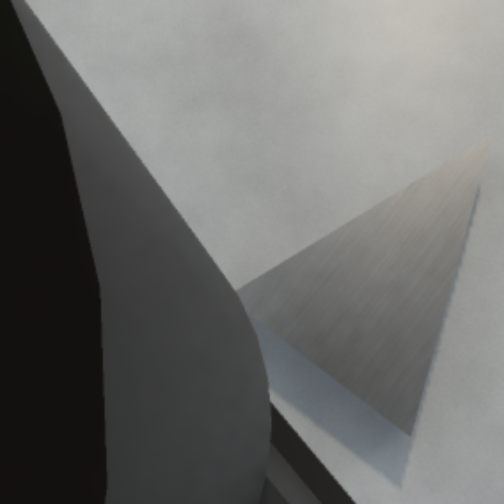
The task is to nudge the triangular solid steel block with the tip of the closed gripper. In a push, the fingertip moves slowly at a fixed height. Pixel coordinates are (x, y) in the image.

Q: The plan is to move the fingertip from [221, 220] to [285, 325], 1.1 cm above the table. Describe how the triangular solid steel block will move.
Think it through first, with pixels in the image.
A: In the image, it goes mostly down.
The center of mass is at [376, 290].
The push's line passes left of the center of mass.
Pushing down, left of the center of mass, turns it counterclockwise.
Answer: It slides, and turns counterclockwise by about 25° (seen from above).
